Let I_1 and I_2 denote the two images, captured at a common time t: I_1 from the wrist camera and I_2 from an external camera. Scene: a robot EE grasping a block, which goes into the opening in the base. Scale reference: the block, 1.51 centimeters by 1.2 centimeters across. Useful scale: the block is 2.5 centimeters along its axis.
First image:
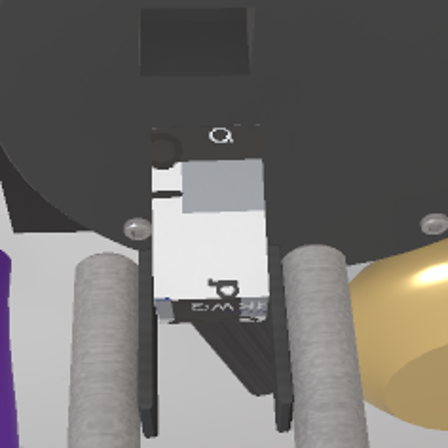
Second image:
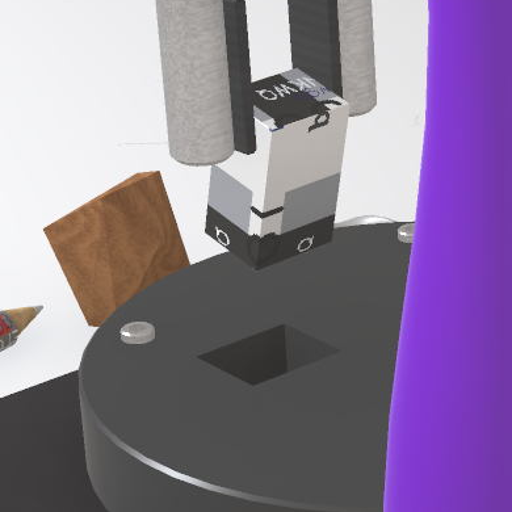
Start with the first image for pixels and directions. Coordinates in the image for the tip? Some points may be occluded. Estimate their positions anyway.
x=206, y=144
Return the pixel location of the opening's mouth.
x=195, y=43
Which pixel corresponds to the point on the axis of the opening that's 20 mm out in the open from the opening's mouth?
x=199, y=145
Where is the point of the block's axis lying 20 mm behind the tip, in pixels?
x=210, y=277
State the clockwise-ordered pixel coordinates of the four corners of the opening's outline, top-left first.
x=136, y=8, x=255, y=7, x=250, y=75, x=140, y=76
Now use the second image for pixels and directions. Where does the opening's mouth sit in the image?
x=269, y=353
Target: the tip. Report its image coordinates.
x=268, y=237
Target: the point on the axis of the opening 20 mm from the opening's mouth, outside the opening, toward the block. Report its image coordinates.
x=261, y=235
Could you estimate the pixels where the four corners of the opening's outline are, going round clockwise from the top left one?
x=195, y=356, x=284, y=323, x=342, y=350, x=253, y=385
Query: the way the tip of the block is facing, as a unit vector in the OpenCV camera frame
[-0.18, 0.80, 0.58]
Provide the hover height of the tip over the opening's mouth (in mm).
19.4 mm
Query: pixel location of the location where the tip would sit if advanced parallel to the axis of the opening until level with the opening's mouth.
x=275, y=352
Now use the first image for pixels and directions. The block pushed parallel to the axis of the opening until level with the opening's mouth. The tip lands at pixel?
x=202, y=45
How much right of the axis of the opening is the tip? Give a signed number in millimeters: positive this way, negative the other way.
1.0
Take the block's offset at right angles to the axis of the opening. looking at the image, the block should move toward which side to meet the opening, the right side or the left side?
the left side
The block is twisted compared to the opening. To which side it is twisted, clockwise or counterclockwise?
Counterclockwise
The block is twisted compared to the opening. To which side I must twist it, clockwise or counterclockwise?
Clockwise
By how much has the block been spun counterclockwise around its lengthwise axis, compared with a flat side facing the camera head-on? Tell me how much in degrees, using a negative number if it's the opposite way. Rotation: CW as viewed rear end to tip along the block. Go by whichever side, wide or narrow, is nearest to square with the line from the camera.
0
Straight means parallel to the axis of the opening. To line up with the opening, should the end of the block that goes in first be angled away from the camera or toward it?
away
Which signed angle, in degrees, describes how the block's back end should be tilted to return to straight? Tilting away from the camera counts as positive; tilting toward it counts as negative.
-14°
